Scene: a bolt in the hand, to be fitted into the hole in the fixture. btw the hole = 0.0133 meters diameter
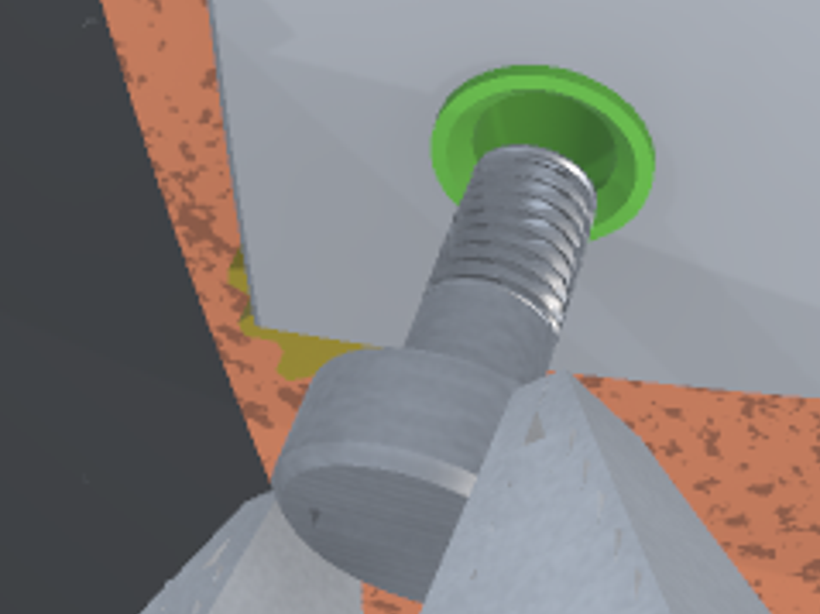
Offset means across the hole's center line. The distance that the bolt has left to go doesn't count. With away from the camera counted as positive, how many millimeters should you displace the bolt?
-2.2 mm
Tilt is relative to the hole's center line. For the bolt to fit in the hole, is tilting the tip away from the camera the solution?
Yes
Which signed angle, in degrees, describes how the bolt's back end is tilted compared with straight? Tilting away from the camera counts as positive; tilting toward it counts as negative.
+5°
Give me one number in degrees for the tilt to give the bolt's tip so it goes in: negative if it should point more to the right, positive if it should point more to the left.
+5°
